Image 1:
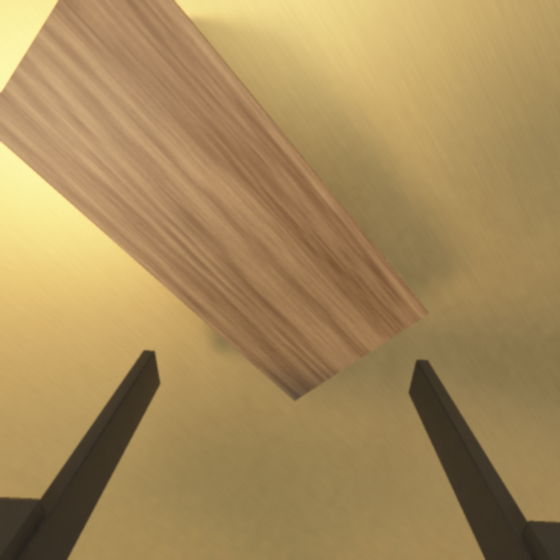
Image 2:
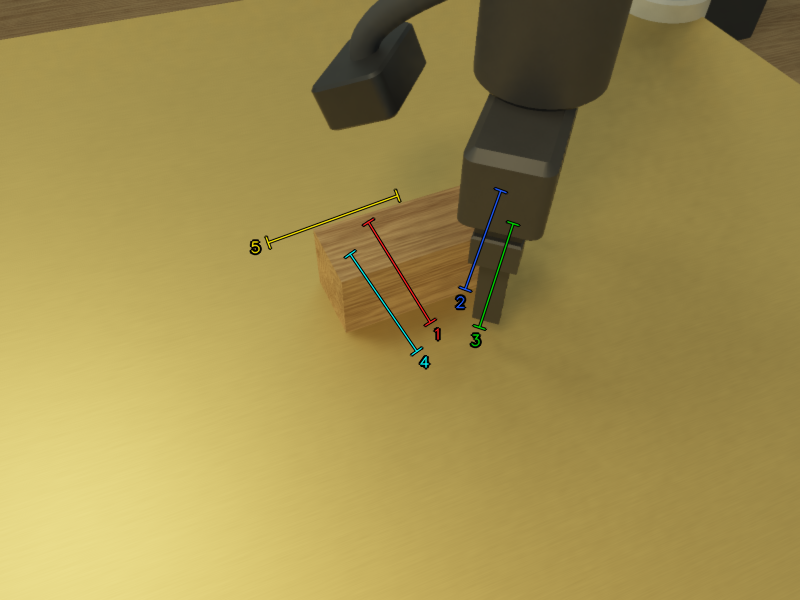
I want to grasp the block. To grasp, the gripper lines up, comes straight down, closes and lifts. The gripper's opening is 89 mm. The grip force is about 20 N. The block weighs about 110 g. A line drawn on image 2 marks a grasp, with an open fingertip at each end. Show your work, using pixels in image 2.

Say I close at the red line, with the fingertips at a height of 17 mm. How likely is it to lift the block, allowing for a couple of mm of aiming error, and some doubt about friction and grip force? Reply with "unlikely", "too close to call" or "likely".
Open fingertips: [368, 222] and [430, 322]
Way in: clear.
The fingers overlap it by 27 mm from their tips.
Width at the pads: 43 mm
Once gripped, the pads press on it head-on.
Weight: about 110 g
Center of mass: [406, 256], 7 mm horizontally from the middle of where it's gripped
The pads can hold that.
Answer: likely
